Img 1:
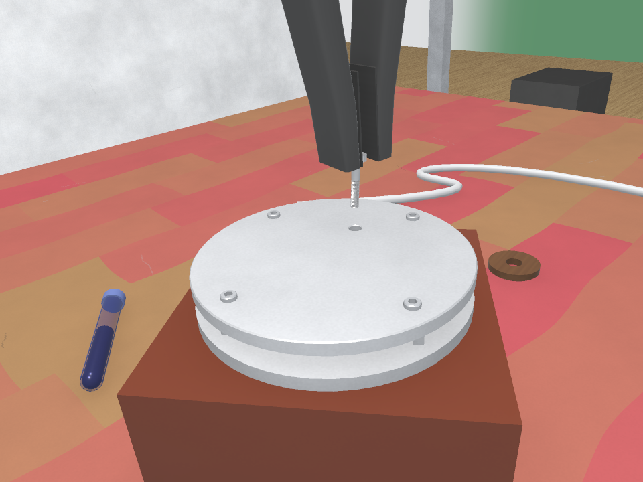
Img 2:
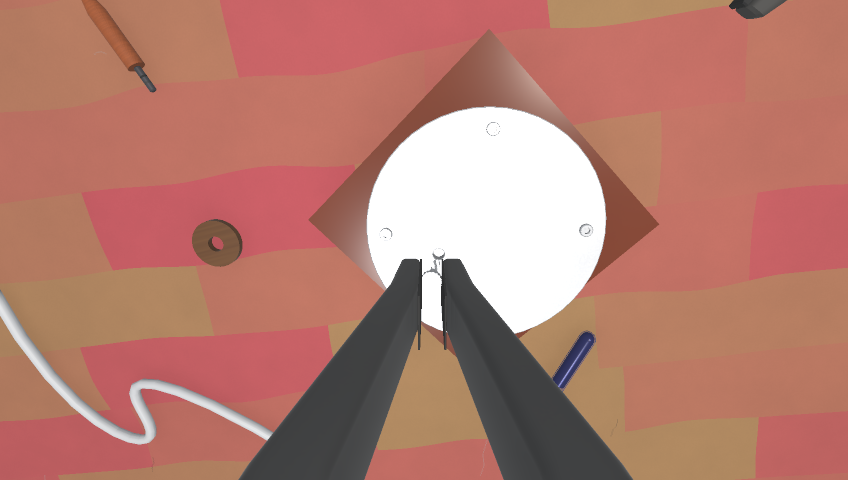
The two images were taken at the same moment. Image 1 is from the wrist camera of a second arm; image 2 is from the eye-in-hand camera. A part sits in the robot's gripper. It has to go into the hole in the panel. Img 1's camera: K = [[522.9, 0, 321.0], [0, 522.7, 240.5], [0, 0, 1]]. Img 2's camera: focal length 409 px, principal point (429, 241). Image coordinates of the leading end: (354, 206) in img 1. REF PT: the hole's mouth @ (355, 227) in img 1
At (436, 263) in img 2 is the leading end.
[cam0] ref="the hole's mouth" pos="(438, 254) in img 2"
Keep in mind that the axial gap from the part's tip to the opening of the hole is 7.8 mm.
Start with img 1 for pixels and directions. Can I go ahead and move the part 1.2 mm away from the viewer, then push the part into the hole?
Not yet. That move goes the wrong way. Swing the part's tail end 3° to the left and 3° toward the viewer, pivoting on its leading end. Move the part 1.2 mm toward the viewer. Then push it straight in.
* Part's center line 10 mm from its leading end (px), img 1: (355, 179)
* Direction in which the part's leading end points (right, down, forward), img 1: [0.00, 0.90, 0.43]
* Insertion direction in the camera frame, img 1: [0.06, 0.88, 0.46]
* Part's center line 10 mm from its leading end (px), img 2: (433, 272)
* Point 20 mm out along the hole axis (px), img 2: (437, 271)
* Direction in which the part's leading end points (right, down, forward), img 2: [0.11, -0.28, 0.96]
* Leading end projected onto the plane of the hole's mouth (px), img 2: (436, 256)
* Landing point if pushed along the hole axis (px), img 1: (355, 226)

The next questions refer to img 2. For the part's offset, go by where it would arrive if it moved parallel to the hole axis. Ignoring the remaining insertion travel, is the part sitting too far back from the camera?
Yes.
